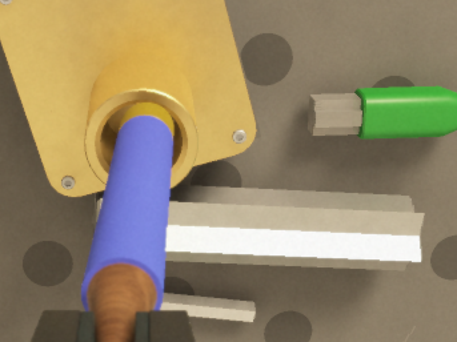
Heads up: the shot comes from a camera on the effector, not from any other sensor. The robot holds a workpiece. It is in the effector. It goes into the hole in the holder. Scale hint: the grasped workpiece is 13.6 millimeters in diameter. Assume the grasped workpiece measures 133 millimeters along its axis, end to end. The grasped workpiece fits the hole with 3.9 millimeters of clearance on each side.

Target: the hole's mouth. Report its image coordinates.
[141, 144]

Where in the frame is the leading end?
[147, 127]

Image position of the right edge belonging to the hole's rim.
[182, 143]

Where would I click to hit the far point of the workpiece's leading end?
[147, 149]

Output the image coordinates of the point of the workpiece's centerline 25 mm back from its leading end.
[142, 157]

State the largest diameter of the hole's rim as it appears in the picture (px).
83

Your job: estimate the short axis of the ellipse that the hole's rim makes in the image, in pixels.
77

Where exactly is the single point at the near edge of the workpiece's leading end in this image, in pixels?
[146, 105]

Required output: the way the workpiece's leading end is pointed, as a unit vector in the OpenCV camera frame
[0.08, -0.35, 0.93]

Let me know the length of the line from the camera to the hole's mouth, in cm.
27.7 cm

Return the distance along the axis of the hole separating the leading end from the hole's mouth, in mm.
3.6

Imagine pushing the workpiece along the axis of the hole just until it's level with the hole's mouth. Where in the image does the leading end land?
[147, 122]

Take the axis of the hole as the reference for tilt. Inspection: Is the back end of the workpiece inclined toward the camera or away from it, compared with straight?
The back end is inclined 3° toward the camera.

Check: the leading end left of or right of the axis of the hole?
Right

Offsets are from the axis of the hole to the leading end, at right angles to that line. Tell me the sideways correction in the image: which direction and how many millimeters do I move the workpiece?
Left, 1.5 mm

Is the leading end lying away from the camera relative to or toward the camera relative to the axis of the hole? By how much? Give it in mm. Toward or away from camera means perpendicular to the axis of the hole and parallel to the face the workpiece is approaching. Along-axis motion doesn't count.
5.8 mm toward

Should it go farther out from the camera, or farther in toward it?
Farther out from the camera, 5.8 mm.
